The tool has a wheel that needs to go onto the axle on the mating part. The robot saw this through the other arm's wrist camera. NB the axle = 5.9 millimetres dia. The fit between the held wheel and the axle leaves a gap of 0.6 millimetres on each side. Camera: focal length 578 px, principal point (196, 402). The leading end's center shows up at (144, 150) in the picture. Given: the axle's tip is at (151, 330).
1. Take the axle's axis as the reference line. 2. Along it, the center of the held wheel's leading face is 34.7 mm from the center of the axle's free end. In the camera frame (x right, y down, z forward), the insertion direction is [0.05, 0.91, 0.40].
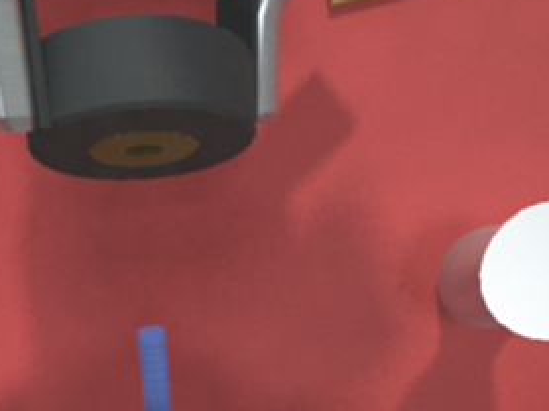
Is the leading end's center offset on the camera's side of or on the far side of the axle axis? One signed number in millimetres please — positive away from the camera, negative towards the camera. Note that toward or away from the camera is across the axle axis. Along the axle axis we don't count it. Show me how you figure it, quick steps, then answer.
Leading end at (144, 150), axle at (151, 330)
Gap along the axis ≈ 34.7 mm
Pushed straight on, it lands at (158, 332)
Its miss has a component of 2.8 px towards the camera
Scale that way ≈ 1.38 px/mm
Offset = 2.8 / 1.38 = 2.0 mm
Answer: -2.0

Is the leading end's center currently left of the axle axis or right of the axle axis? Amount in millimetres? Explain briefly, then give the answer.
Leading end at (144, 150), axle at (151, 330)
Gap along the axis ≈ 34.7 mm
Pushed straight on, it lands at (158, 332)
Its miss has a component of 7.2 px right
Scale that way ≈ 4.8 px/mm
Offset = 7.2 / 4.8 = 1.5 mm
Answer: Right, 1.5 mm

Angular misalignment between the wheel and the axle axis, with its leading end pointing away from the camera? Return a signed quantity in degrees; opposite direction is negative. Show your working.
If it were straight, the wheel would be seen about 90° from end-on
It's seen about 107° from end-on
Its tail end leans 107 - 90 = 17° away from the camera, so its leading end points towards the camera
Answer: -17

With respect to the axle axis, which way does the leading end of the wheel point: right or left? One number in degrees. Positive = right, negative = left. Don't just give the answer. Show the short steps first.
Leading end at (144, 150)
10 mm back along its center line: (138, 93)
If it were straight, that would be at (139, 89)
The difference has a component of 0.8 px left
At about 5.61 px/mm, that's 0.8 / 5.61 = 0.1 mm
Its tail end leans asin(0.1 / 10) = 1° that way, so its leading end points right
Answer: 1
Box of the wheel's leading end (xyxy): [28, 106, 256, 181]
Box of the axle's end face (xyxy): [137, 326, 165, 334]
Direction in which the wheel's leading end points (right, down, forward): [0.09, 0.99, 0.12]
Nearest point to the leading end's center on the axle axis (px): (135, 151)
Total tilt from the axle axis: 17°
